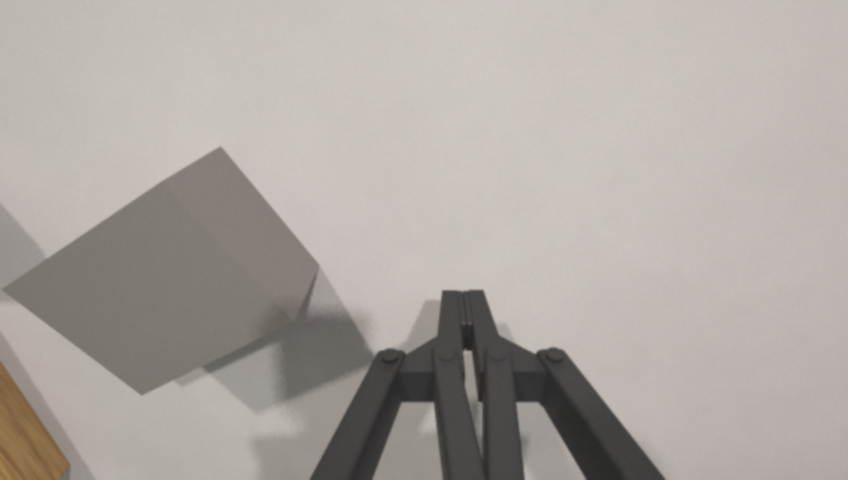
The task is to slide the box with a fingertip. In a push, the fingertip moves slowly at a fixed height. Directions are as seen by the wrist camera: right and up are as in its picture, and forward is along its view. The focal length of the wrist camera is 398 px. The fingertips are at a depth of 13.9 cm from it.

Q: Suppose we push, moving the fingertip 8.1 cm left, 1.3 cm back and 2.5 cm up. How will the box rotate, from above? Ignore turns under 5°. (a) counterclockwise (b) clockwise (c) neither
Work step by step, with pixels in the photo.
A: The push goes from [462, 303] to [210, 230].
In the photo, it goes mostly left.
The center of mass is at [179, 275]. Projected to the push's height, it's at [172, 283].
The push's line passes above the center of mass.
Pushing left, above the center of mass, turns it counterclockwise.
Answer: a

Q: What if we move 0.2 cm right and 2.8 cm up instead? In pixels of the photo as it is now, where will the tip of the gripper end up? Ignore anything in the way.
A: [467, 224]

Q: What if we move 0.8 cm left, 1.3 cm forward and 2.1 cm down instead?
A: [438, 352]

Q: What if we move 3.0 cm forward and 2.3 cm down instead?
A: [455, 347]

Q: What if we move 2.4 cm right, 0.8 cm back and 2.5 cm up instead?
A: [537, 232]

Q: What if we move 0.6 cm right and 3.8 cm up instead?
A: [479, 196]
